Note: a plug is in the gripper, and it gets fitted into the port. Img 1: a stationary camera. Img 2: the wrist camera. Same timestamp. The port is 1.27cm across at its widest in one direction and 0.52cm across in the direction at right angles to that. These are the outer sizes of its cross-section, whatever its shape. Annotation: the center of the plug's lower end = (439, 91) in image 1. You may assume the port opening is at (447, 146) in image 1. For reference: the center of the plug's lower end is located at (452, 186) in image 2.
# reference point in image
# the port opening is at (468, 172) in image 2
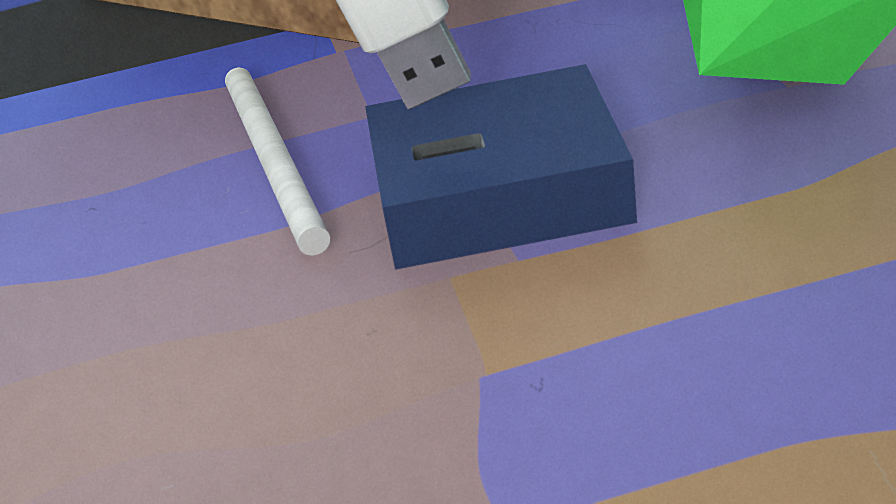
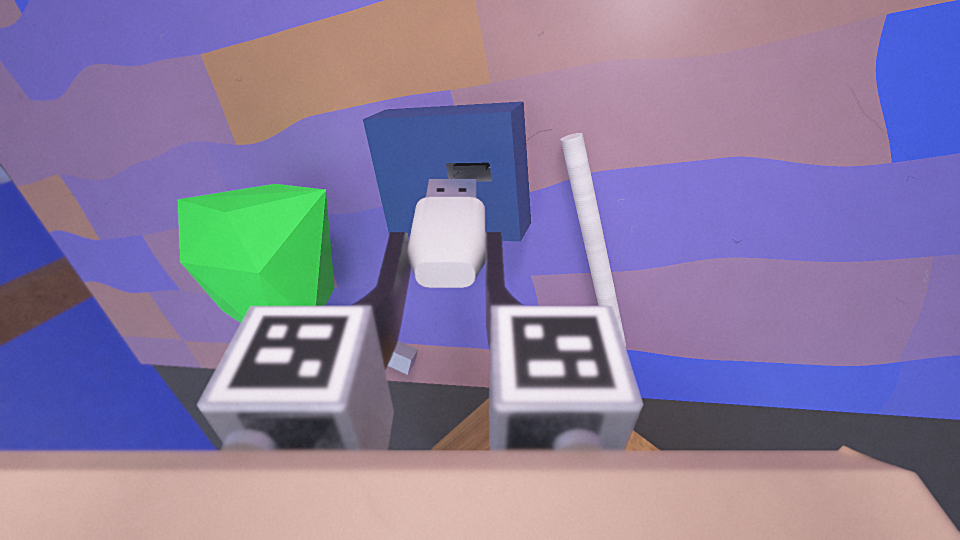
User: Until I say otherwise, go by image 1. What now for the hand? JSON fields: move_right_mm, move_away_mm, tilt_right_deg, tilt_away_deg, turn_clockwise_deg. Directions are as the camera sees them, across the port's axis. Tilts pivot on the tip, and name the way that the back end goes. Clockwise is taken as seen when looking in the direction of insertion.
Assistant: {"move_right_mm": -0.2, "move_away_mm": 0.0, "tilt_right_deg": 18, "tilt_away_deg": -11, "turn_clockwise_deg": -8}

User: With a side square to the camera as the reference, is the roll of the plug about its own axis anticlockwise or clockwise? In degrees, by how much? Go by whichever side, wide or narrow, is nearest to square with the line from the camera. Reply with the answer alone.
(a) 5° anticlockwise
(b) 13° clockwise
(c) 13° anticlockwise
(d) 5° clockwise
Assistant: b

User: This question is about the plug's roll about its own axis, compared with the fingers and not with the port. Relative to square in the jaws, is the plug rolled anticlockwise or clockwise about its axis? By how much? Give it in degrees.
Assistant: 0°
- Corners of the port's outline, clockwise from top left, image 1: (410, 146), (480, 132), (485, 147), (414, 161)
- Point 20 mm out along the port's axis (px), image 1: (431, 45)
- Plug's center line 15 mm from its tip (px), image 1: (399, 15)
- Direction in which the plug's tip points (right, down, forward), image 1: [0.45, 0.80, 0.40]
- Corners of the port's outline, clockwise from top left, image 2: (445, 163), (489, 162), (491, 181), (448, 181)
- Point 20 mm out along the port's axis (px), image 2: (439, 199)
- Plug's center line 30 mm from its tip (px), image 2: (446, 261)
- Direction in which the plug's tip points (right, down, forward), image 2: [0.00, -0.65, 0.76]
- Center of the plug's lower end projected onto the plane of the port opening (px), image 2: (467, 172)
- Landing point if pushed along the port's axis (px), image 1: (448, 146)
